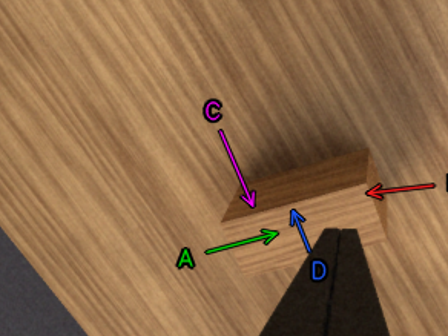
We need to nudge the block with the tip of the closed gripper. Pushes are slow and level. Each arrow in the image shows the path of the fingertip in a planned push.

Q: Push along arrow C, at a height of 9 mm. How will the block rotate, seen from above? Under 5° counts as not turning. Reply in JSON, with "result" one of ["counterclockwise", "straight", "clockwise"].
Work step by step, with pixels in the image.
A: The push goes from (220, 131) to (252, 205).
In the image, it goes mostly down.
The center of mass is at (309, 210). Projected to the push's height, it's at (312, 199).
The push's line passes left of the center of mass.
Pushing down, left of the center of mass, turns it counterclockwise.
Answer: {"result": "counterclockwise"}
